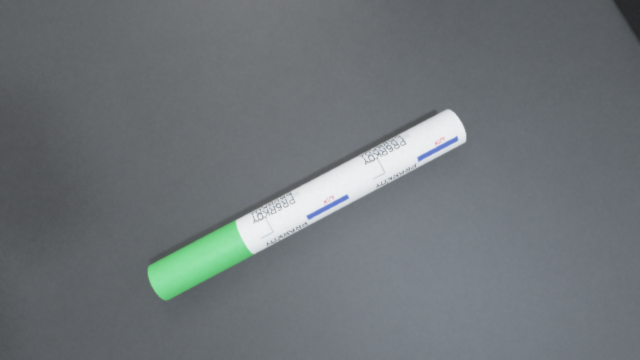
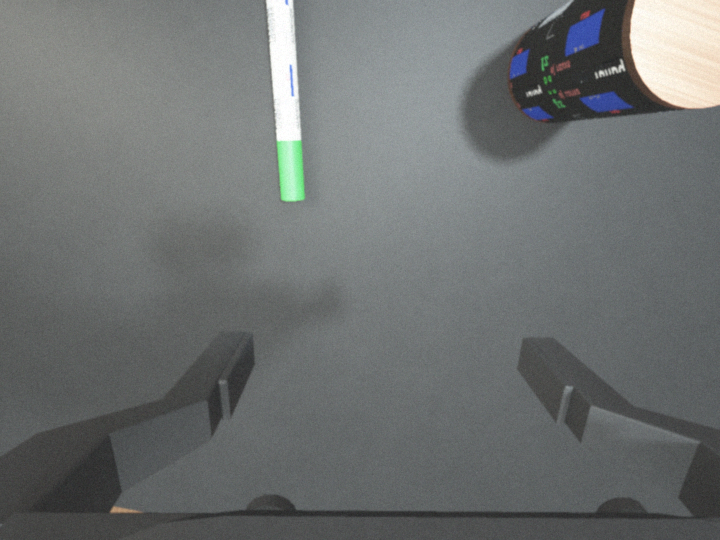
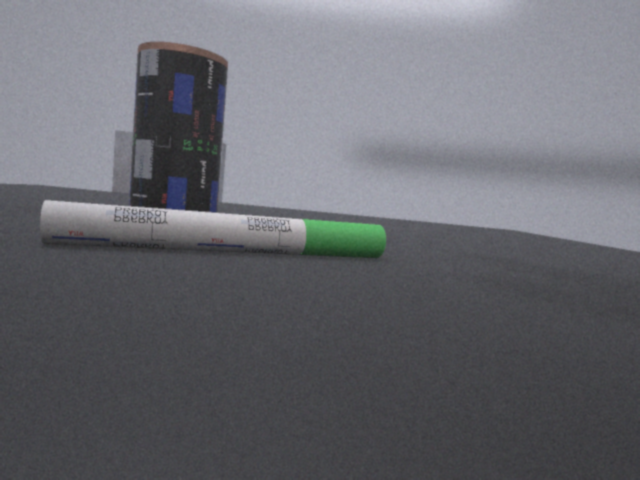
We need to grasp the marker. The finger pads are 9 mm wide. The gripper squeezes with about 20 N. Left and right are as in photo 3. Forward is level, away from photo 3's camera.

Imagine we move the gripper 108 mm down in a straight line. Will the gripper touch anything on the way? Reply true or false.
false
